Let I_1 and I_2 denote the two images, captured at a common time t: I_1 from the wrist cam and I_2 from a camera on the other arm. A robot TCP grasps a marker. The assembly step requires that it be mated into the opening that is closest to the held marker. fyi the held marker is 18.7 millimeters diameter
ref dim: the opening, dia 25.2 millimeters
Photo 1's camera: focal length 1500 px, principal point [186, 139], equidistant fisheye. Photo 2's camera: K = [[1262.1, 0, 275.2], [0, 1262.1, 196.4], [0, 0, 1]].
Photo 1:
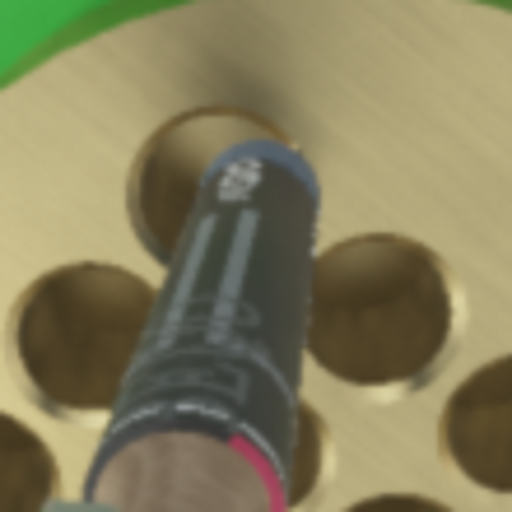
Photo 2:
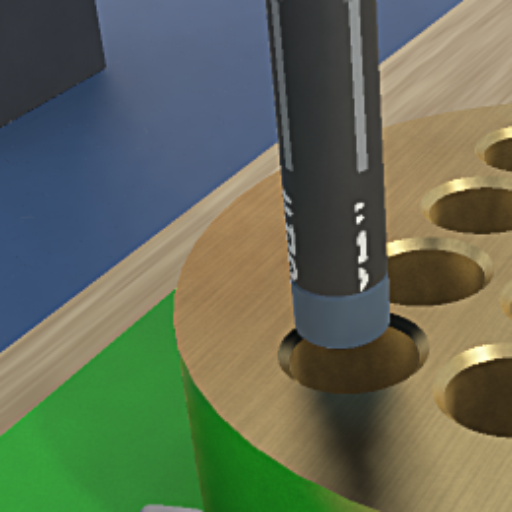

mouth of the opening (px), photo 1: [218, 197]
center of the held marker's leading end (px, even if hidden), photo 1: [261, 196]
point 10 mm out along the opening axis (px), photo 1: [217, 215]
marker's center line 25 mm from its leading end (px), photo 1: [248, 247]
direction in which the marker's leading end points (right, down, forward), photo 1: [0.12, -0.24, 0.96]
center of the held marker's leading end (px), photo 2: [342, 322]
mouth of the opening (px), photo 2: [353, 349]
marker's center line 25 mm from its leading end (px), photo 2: [335, 214]
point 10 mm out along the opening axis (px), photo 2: [349, 304]
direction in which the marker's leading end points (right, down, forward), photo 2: [0.08, 0.86, 0.51]
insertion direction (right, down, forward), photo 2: [0.10, 0.89, 0.44]
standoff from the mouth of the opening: 2 mm
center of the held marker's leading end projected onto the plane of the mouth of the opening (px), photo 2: [343, 331]
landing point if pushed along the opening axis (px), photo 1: [261, 192]

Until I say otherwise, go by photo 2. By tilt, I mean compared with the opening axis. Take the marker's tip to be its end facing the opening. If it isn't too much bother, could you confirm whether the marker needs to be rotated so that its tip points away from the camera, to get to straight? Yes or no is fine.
No

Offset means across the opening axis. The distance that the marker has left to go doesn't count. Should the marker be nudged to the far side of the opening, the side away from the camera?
No

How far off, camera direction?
6 mm too far from the camera.

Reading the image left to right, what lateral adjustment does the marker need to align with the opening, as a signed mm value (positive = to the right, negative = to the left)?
+2 mm

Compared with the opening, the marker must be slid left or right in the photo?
Right
